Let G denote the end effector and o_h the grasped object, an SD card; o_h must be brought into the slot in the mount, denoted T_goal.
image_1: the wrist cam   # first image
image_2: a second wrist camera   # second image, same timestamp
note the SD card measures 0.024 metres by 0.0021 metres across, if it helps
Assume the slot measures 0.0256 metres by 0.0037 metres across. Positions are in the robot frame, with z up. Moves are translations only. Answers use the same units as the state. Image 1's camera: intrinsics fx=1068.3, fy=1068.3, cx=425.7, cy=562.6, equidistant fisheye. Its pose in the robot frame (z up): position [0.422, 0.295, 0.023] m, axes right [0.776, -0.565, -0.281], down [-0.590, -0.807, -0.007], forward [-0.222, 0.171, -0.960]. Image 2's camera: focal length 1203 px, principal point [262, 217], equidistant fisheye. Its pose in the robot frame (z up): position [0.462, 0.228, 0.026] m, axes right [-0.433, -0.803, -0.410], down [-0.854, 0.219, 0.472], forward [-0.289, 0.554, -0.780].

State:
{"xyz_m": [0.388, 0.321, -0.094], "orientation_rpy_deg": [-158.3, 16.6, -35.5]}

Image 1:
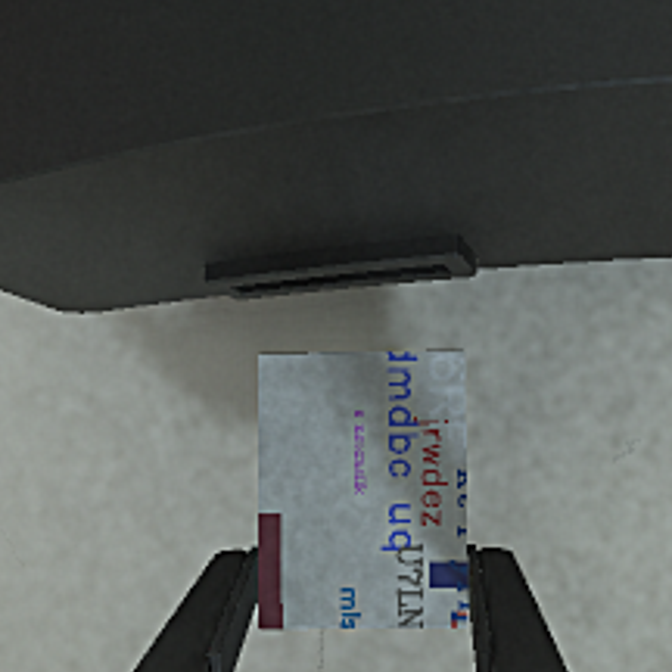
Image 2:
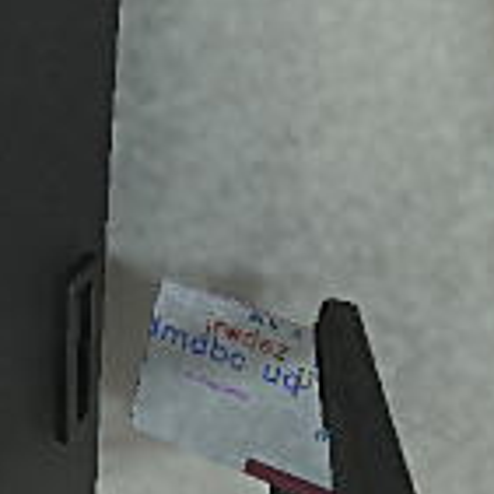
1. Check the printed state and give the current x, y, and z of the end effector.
[0.388, 0.321, -0.094]
